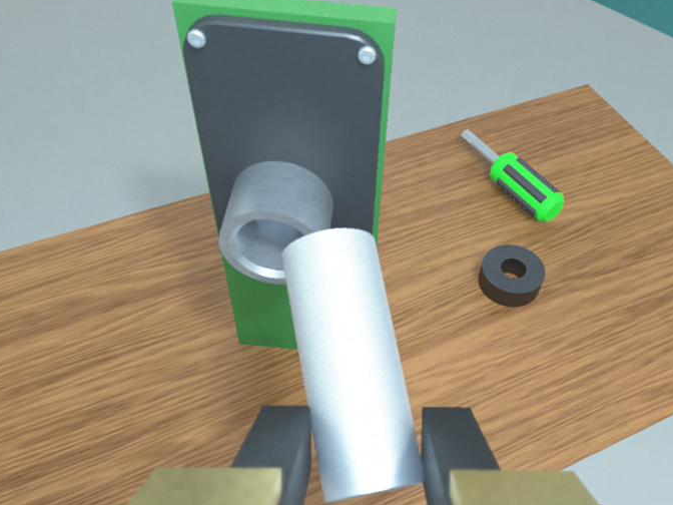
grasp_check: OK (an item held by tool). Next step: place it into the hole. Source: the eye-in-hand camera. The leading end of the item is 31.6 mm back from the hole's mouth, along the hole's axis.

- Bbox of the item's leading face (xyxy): [282, 228, 374, 267]
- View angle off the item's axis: 68 deg
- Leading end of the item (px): (328, 249)
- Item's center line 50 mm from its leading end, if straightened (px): (304, 402)
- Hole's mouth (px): (272, 250)
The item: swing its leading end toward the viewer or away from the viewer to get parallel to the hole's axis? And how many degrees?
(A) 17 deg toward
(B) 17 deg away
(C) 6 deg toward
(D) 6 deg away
B
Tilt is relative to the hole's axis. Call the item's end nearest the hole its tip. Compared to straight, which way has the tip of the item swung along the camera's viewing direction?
Toward the camera
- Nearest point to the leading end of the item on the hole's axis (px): (256, 321)
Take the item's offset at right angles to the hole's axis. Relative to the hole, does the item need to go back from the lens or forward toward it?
Back from the lens, 42.2 mm.
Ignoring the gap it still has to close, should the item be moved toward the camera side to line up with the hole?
No
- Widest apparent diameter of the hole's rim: 76 px
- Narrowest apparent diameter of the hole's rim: 49 px
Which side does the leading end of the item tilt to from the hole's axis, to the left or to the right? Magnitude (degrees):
Left, 20 deg
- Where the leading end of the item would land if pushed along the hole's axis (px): (340, 174)
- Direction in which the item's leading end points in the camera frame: [-0.20, -0.95, 0.26]
